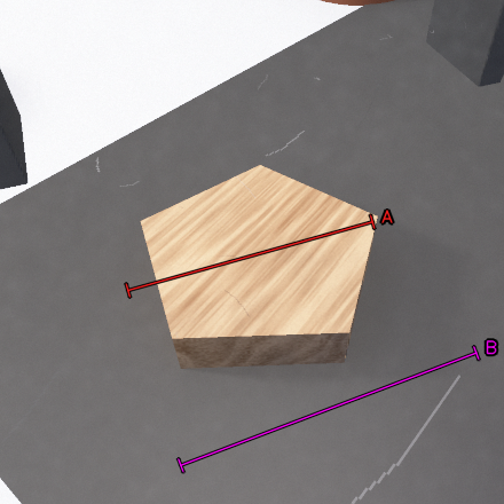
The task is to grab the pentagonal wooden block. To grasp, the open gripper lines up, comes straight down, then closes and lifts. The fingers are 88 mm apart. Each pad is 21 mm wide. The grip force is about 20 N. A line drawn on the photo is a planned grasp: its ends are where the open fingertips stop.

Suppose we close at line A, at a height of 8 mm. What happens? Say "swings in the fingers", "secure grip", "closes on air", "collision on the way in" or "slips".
secure grip
